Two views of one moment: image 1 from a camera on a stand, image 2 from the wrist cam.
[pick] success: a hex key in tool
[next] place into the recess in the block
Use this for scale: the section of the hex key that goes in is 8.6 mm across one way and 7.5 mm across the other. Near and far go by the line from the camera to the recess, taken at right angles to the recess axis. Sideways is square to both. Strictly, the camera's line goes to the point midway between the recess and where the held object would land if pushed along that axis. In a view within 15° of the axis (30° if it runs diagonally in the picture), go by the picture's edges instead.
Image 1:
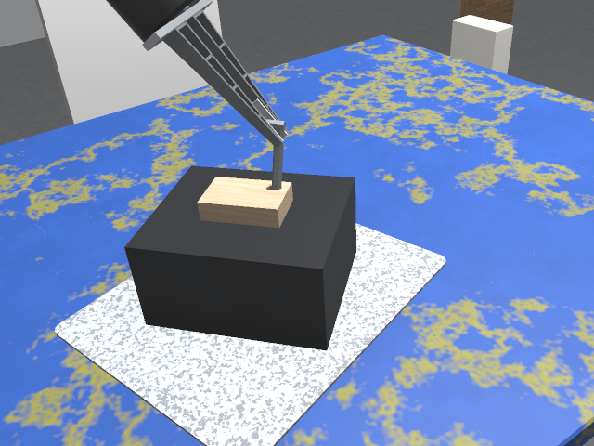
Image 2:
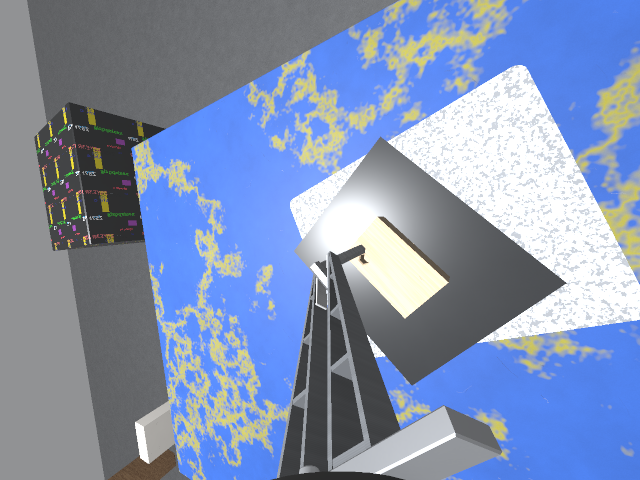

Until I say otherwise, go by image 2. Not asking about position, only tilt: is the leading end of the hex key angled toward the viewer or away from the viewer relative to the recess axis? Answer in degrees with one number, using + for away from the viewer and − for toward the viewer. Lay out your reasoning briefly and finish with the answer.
If it were straight, the hex key would be seen about 22° from end-on
It's seen about 37° from end-on
Its rear end leans 37 - 22 = 15° away from the viewer, so its leading end points toward the viewer
Answer: -15

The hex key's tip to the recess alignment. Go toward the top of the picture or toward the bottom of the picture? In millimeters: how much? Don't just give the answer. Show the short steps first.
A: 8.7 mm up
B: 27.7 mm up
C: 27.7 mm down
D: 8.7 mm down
Leading end at [361, 249], recess at [364, 259]
Gap along the axis ≈ 2.7 mm
Pushed straight in, it lands at [362, 248]
Its miss has a component of 10.3 px toward the top of the picture
Scale that way ≈ 1.19 px/mm
Offset = 10.3 / 1.19 = 8.7 mm
Answer: D

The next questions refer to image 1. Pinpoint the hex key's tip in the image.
[276, 188]

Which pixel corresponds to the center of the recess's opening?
[271, 187]

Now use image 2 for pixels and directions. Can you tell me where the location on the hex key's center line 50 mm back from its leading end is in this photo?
[322, 267]

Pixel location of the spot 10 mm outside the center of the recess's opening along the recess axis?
[359, 261]

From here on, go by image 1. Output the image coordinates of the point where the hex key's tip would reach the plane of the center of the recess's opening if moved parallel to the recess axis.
[276, 191]
